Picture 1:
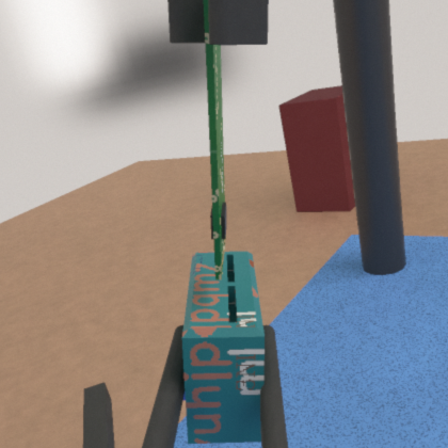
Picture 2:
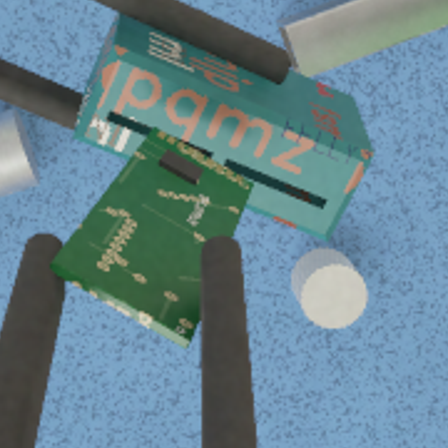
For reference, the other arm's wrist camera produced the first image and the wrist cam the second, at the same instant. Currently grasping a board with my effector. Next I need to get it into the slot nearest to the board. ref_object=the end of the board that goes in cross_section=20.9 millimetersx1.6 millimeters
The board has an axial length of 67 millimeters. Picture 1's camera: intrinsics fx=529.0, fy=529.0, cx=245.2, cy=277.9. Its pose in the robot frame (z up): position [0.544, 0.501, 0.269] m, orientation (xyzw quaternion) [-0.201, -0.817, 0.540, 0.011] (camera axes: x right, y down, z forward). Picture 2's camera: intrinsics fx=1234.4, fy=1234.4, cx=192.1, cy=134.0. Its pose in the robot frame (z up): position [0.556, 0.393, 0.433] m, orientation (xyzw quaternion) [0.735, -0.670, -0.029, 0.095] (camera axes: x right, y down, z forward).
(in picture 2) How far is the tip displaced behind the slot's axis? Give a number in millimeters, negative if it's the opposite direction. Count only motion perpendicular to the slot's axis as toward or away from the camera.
+0.2
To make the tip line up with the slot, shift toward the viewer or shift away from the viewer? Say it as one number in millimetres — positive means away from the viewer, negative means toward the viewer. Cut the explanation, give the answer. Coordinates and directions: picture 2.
-0.2
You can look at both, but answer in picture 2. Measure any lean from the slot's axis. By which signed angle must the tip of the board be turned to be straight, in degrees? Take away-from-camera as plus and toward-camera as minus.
-5°
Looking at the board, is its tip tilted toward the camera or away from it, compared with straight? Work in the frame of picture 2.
away
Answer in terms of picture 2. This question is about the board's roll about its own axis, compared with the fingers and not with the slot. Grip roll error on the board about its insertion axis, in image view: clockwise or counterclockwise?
clockwise
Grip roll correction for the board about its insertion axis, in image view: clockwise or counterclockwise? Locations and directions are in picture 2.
counterclockwise
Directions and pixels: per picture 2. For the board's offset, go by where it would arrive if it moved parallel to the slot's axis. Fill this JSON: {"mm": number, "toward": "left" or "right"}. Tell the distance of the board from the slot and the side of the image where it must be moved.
{"mm": 8.0, "toward": "left"}
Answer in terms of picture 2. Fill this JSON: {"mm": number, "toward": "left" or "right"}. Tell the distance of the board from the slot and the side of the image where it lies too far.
{"mm": 8.0, "toward": "right"}
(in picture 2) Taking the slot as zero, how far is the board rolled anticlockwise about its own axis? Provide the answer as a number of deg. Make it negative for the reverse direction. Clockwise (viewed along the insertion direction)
-4
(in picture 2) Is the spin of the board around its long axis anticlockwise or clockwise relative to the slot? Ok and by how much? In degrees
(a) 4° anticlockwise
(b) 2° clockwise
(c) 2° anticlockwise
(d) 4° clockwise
d
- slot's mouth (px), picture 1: [232, 302]
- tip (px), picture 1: [221, 258]
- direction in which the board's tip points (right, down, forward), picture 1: [0.00, 0.81, 0.59]
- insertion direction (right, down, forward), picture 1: [0.00, 0.91, 0.42]
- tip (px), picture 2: [202, 158]
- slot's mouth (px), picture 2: [160, 136]
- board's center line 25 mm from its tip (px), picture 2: [177, 201]
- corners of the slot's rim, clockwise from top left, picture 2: [109, 110], [214, 153], [209, 162], [105, 119]
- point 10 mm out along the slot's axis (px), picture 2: [158, 156]
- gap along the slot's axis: 10.1 mm
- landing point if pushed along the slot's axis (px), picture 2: [202, 138]
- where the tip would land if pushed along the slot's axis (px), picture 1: [221, 291]
